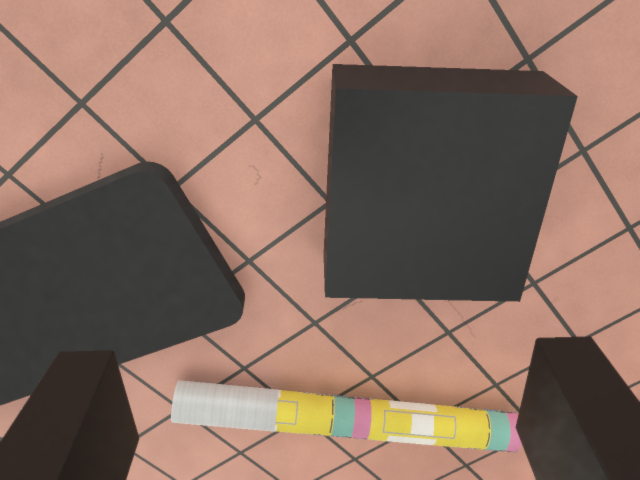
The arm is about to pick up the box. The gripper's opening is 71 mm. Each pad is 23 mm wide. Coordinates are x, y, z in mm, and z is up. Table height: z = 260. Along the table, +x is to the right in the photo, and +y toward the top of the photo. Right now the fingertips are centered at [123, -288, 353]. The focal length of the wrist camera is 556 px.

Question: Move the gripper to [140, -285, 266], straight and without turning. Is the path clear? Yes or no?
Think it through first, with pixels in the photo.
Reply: Path of the gripper's tip: [326, 391] to [374, 171]
Height above the table: 93 mm to 6 mm
After 70 mm, a finger hits the box at [521, 229].
Answer: No

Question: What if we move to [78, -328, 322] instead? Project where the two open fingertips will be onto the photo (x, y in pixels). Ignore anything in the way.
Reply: [17, 416] and [286, 409]

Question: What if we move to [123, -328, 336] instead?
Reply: [175, 458] and [468, 450]

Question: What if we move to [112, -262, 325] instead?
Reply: [87, 196] and [447, 185]

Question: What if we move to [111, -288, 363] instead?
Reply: [39, 441] and [471, 429]

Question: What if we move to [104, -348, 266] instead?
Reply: [171, 333] and [364, 328]
